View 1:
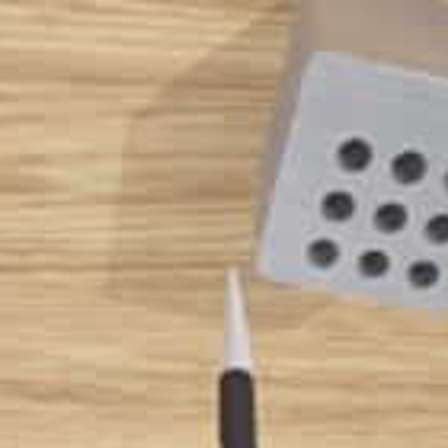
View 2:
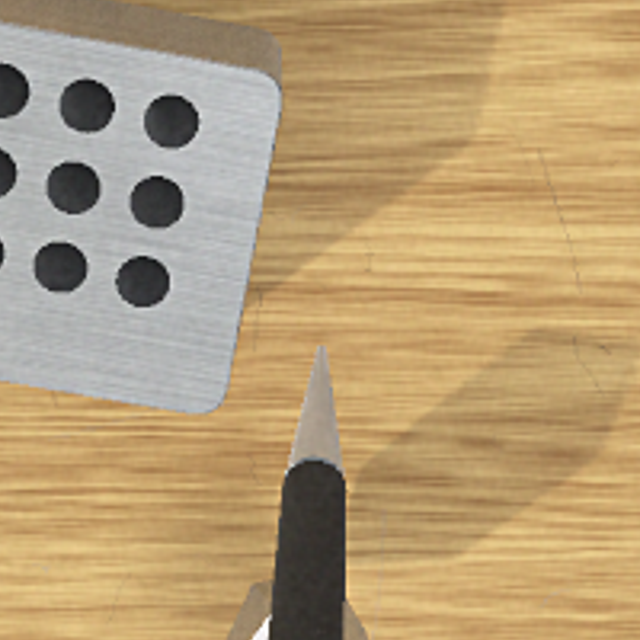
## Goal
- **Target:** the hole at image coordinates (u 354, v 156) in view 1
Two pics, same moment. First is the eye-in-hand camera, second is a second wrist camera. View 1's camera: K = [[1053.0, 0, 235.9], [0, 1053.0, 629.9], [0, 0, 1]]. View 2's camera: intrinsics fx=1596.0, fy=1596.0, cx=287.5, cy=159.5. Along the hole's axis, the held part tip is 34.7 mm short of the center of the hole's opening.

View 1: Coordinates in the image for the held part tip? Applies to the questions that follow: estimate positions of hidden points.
(231, 269)
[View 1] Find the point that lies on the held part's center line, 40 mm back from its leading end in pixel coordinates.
(237, 410)
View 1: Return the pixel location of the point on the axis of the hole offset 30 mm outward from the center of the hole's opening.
(360, 244)
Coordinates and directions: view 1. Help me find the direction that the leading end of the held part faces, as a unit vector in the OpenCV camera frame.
[-0.02, -0.77, 0.63]
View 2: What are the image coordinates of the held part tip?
(321, 350)
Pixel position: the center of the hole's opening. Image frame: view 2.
(143, 281)
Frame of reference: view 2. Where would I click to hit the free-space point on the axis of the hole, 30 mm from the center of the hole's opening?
(123, 361)
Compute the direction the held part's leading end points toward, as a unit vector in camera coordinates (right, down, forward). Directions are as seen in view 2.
[0.04, -0.29, 0.96]
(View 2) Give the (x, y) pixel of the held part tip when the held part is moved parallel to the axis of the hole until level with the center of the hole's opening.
(313, 259)
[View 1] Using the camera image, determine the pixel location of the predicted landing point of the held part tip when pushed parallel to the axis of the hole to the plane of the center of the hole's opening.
(237, 166)
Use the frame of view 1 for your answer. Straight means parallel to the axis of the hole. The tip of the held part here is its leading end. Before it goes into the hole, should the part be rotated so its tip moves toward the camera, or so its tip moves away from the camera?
It should be rotated so its tip moves toward the camera.
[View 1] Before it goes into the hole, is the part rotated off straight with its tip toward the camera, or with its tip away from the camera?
It's rotated with its tip away from the camera.
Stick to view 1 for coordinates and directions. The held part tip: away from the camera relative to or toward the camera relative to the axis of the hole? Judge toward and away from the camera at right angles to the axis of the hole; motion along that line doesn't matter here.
away
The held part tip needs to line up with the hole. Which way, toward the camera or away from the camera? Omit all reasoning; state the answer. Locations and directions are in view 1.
toward
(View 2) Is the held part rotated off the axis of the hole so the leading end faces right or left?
right
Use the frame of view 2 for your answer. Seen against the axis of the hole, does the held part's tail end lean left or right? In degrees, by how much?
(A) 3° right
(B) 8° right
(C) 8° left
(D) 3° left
D
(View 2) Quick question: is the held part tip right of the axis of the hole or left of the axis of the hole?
right
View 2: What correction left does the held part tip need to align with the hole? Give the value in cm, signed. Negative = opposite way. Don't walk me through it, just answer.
+2.28
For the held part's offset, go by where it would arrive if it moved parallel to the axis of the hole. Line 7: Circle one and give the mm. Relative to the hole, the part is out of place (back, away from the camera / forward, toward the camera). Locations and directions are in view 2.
Forward, toward the camera, 5.1 mm
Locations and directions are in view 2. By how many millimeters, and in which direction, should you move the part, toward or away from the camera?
5.1 mm away from the camera
